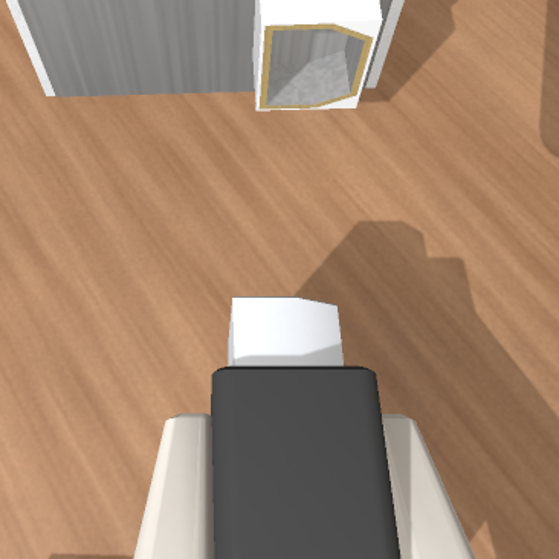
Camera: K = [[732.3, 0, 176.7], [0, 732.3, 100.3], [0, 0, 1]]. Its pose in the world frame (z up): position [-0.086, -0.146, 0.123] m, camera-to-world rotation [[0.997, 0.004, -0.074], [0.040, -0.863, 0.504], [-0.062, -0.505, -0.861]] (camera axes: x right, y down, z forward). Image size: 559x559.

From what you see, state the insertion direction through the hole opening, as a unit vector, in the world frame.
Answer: [-0.04, 1.00, 0.00]
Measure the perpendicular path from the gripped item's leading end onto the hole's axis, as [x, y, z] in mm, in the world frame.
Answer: [7.5, 0.3, 0.7]
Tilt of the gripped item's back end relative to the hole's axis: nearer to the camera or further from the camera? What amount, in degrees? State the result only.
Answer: 3° nearer
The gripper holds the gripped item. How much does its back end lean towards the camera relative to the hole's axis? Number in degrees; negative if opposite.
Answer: 3
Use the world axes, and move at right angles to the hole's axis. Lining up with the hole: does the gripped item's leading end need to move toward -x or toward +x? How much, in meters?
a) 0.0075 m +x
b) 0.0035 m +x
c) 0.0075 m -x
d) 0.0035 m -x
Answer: a
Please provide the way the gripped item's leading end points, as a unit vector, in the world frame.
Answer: [-0.04, 1.00, -0.05]
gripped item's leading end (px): [279, 321]
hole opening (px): [312, 69]
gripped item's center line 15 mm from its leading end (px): [287, 450]
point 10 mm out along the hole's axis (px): [319, 127]
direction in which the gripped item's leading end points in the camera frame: [0.01, -0.84, 0.55]
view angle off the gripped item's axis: 74°
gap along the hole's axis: 0.0377 m
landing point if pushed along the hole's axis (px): [263, 73]
